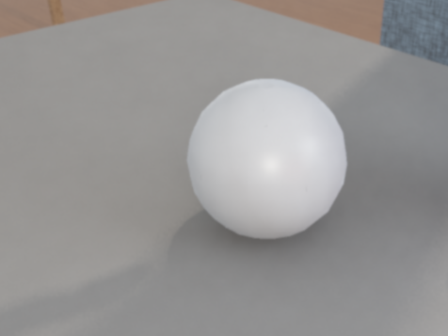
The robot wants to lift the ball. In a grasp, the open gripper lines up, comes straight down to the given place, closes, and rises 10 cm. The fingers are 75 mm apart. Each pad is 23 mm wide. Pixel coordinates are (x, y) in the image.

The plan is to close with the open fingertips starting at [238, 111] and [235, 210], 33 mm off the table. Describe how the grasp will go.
It's held firmly, and lifts cleanly.
